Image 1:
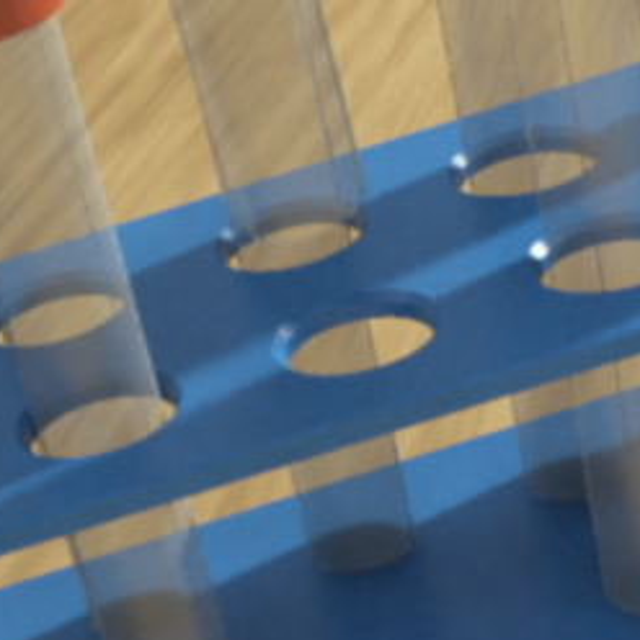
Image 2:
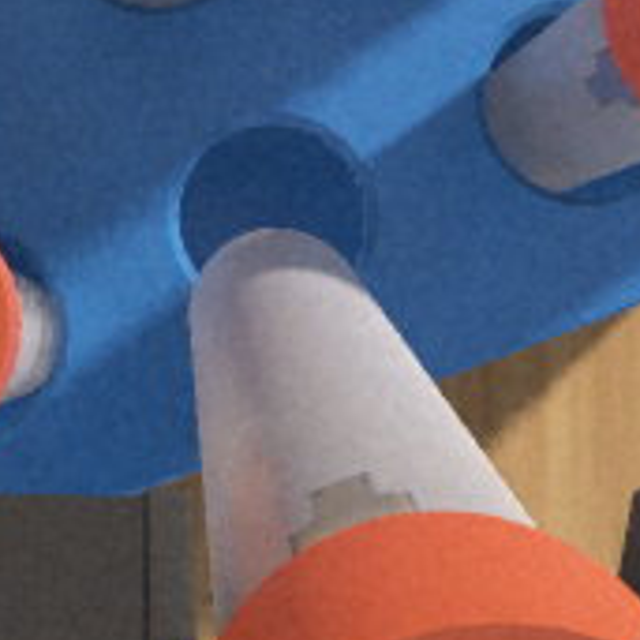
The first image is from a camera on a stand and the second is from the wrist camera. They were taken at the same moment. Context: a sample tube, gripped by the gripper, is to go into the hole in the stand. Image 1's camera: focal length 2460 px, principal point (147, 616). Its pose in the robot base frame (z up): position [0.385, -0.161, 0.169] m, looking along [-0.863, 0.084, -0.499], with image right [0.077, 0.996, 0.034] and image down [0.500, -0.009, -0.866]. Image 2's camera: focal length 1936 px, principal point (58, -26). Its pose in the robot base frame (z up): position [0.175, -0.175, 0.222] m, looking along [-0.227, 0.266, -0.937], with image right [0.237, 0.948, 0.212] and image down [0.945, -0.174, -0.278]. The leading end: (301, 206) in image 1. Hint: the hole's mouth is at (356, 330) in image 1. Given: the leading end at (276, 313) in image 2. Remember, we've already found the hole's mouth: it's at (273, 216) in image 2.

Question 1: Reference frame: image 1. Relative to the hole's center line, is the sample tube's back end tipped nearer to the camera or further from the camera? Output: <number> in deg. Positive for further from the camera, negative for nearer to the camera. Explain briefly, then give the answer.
If it were straight, the sample tube would be seen about 66° from end-on
It's seen about 56° from end-on
Its back end leans 66 - 56 = 10° nearer to the camera, so its leading end points further from the camera
Final answer: -10

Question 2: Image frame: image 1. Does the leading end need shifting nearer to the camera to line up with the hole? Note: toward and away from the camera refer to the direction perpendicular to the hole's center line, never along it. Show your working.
Leading end at (301, 206), hole at (356, 330)
Gap along the axis ≈ 17.8 mm
Pushed straight in, it lands at (339, 372)
Its miss has a component of 36.6 px nearer to the camera
Scale that way ≈ 4.67 px/mm
Offset = 36.6 / 4.67 = 7.8 mm
Final answer: No

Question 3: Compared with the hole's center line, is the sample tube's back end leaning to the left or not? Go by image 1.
Yes
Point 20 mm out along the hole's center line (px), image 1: (315, 147)
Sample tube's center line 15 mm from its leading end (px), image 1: (263, 70)
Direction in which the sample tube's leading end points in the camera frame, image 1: [0.27, 0.70, 0.66]
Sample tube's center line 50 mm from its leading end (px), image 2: (340, 488)
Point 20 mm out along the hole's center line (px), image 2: (290, 197)
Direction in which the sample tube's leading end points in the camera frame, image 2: [0.05, 0.02, 1.00]
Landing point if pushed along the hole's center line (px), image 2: (262, 317)

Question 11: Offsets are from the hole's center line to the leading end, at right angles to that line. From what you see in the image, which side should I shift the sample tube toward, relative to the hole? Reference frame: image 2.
The right

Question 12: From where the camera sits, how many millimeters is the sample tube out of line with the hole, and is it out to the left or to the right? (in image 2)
1.0 mm, to the left

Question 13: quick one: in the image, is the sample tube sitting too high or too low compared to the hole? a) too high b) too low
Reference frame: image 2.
b

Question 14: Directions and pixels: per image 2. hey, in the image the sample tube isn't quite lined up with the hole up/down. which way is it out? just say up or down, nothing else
down

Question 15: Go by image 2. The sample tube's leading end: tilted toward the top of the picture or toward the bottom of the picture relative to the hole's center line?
Up

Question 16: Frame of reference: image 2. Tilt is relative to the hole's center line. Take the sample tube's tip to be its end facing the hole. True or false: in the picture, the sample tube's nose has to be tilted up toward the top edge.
False
